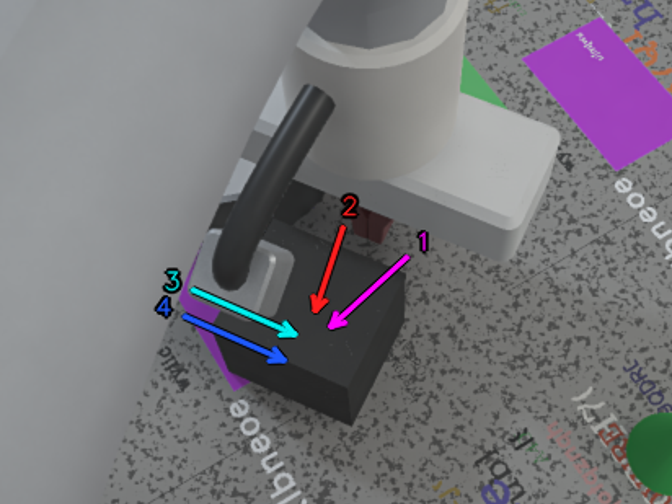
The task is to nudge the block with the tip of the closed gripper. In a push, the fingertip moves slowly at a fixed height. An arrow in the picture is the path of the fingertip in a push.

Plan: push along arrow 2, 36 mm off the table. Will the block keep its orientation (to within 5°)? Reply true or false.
true
